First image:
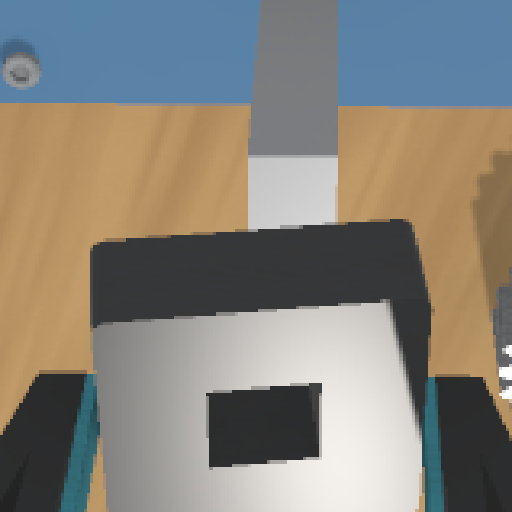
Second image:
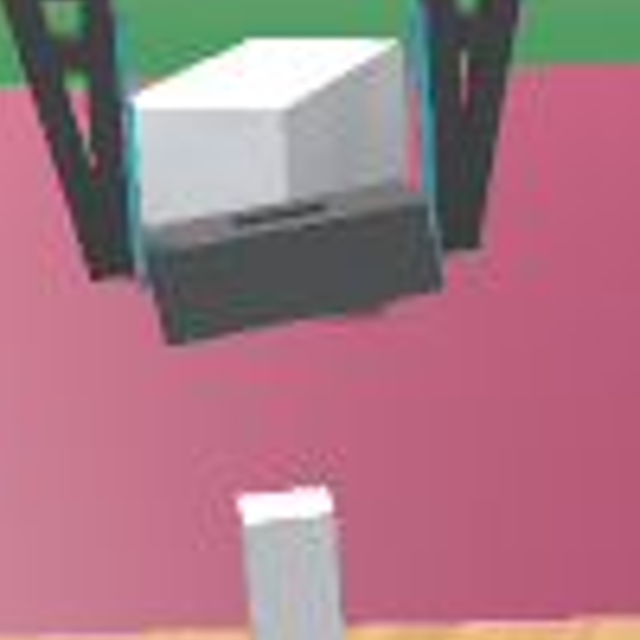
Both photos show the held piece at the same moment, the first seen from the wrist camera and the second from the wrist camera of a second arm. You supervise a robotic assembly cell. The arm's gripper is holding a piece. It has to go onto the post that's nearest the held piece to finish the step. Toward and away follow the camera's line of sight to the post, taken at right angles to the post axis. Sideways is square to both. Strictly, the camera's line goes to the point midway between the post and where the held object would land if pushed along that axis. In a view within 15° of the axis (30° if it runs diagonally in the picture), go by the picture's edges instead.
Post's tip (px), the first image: (292, 193)
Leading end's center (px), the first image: (254, 340)
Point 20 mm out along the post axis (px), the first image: (286, 330)
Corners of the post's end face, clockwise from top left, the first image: (247, 155), (337, 156), (336, 230), (248, 229)
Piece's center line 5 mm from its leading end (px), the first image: (260, 386)
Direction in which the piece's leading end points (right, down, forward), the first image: [-0.12, -0.57, 0.81]
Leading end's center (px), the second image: (299, 302)
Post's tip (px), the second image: (286, 504)
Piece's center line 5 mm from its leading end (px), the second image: (289, 254)
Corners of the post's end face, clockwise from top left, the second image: (238, 497), (326, 487), (333, 512), (243, 522)
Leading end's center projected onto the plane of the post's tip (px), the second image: (313, 501)
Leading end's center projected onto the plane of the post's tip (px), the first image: (264, 193)
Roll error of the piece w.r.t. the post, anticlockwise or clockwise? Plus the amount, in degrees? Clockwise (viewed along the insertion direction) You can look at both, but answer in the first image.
0°
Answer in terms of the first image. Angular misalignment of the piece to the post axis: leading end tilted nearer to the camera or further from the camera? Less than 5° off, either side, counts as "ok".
Nearer
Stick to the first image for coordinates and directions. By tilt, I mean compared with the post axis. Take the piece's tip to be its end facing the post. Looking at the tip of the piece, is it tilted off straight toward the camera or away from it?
Toward
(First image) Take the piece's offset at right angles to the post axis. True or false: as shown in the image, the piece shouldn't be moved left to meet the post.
True
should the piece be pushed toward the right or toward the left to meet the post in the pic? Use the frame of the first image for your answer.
toward the right
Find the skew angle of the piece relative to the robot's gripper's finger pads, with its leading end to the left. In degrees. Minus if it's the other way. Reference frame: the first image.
+7
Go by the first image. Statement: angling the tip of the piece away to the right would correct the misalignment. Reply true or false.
true
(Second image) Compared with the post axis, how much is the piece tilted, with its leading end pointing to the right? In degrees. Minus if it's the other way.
+8
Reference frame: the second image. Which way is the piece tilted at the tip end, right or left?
Right
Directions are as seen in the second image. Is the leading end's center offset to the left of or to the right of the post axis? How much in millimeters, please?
Right, 3 mm
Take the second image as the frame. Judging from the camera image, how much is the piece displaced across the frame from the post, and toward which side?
3 mm toward the right
